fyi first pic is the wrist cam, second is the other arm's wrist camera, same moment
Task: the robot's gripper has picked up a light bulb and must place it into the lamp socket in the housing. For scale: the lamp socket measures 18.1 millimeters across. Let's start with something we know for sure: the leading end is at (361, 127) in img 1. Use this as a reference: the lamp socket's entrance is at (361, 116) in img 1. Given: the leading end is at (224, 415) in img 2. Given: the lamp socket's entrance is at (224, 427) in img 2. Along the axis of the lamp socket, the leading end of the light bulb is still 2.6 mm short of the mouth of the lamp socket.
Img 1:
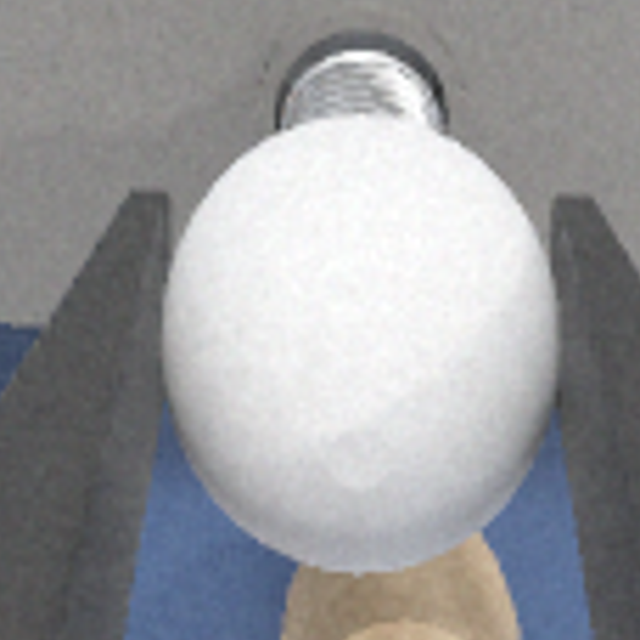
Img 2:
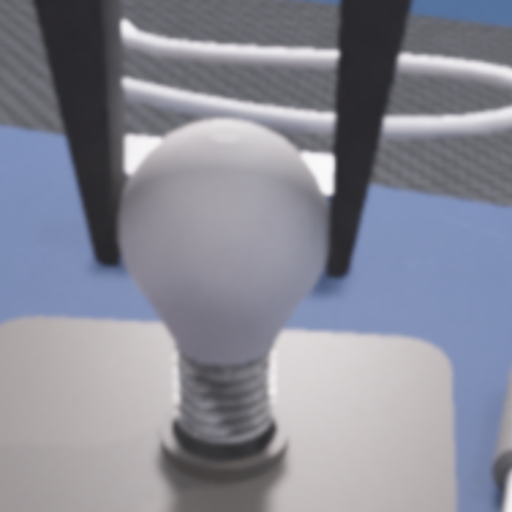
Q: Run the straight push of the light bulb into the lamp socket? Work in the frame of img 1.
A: Yes. It's lined up and straight, so slide it straight in.
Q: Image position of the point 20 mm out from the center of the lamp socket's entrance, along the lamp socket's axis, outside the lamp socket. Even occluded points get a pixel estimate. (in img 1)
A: (360, 212)
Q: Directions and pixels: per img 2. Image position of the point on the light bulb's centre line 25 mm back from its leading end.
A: (224, 292)
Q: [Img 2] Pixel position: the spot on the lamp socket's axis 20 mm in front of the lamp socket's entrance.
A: (224, 331)
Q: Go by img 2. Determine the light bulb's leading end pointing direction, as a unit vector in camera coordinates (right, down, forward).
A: [-0.07, 0.77, 0.64]
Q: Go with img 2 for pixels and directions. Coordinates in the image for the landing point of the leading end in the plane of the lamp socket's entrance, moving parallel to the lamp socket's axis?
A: (224, 427)
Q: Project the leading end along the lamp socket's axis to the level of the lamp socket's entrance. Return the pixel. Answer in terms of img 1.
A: (361, 116)
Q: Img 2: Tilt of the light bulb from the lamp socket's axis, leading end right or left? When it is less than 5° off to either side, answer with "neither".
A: neither
